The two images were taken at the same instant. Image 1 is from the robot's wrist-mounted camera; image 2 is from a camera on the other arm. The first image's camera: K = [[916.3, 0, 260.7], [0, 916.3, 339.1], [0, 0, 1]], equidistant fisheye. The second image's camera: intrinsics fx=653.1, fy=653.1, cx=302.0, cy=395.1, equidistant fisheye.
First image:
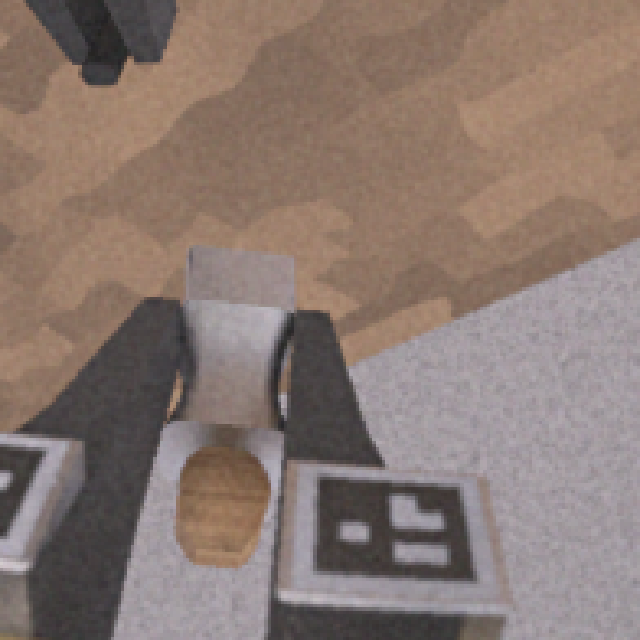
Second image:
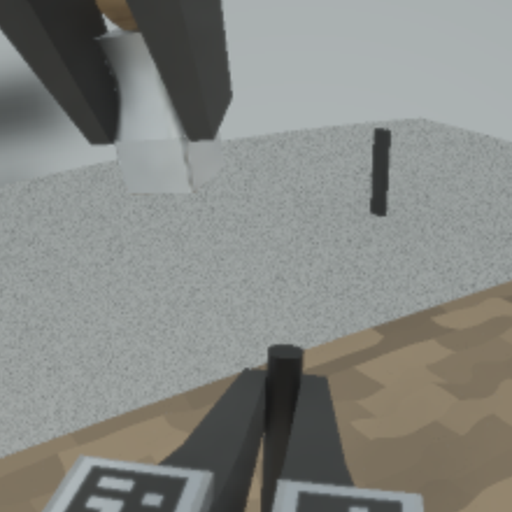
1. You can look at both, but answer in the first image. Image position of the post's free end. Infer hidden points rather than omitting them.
(98, 75)
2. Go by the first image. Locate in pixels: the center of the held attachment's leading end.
(237, 281)
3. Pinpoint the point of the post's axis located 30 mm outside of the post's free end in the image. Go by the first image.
(36, 212)
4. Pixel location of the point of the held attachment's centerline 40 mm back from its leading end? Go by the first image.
(220, 510)
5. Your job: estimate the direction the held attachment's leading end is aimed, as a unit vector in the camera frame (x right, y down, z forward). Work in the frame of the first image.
[0.04, -0.76, 0.64]
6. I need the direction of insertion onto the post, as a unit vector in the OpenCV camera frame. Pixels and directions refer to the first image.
[0.20, -0.83, 0.52]
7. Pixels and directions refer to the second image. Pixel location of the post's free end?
(285, 351)
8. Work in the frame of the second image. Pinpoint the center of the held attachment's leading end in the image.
(176, 179)
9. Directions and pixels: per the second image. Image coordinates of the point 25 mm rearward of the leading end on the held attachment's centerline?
(151, 61)
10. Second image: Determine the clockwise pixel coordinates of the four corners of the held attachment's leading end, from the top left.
(125, 194), (160, 167), (227, 165), (194, 194)
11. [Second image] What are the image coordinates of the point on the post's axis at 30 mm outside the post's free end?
(296, 197)
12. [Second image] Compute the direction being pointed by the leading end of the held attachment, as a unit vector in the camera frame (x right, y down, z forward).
[0.11, 0.75, 0.65]
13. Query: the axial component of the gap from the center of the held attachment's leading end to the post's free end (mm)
25.9 mm
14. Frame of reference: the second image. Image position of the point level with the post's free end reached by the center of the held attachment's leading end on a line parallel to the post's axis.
(177, 293)
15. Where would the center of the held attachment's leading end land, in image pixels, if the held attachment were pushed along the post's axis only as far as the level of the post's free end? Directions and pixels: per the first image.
(269, 161)
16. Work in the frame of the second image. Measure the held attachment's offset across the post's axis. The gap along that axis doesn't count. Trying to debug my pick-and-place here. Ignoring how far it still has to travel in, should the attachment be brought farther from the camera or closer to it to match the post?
Closer
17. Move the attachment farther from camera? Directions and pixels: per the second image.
No
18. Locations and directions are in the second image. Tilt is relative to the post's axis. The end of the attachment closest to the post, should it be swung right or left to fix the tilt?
It should be swung left.
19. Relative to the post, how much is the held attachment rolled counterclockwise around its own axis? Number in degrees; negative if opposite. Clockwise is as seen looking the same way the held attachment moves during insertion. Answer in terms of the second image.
-18
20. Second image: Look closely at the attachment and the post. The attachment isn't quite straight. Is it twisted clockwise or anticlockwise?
clockwise
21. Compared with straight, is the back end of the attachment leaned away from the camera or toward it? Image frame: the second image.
Toward the camera
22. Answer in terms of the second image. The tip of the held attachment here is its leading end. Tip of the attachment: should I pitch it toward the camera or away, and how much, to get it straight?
Toward, 5°
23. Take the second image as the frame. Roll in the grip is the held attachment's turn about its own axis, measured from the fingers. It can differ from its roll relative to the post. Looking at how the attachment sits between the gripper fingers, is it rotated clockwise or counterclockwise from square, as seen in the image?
Clockwise
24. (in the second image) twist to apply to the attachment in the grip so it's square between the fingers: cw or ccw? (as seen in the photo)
ccw
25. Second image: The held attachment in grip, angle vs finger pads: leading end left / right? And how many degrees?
right, 3°
